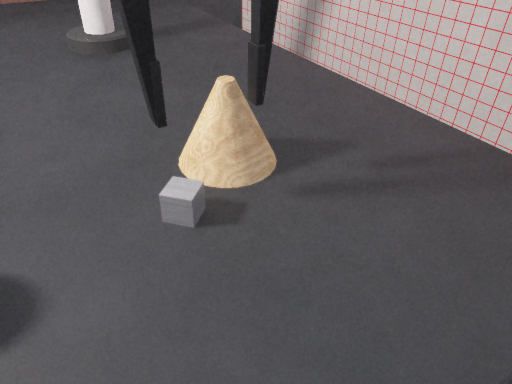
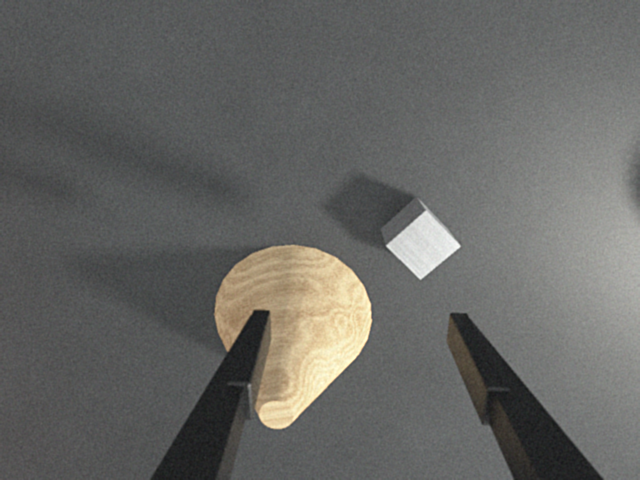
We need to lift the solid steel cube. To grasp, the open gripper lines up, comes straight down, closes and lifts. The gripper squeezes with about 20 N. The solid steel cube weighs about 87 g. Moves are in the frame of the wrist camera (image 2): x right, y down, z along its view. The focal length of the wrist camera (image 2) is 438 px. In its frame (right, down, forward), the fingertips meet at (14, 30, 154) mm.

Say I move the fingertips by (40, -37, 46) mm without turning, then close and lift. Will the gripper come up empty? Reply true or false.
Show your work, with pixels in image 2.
Open fingertips: (369, 225) and (506, 226)
Their height above the table: 7 mm
Way in: clear.
The fingers overlap it by 15 mm from their tips.
Width at the pads: 31 mm
Once gripped, the pads press on it head-on.
Weight: about 87 g
Center of mass: (418, 237), 4 mm horizontally from the middle of where it's gripped
The pads can hold that.
Answer: false

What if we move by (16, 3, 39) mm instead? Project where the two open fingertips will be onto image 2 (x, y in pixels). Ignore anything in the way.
(317, 313) and (458, 315)
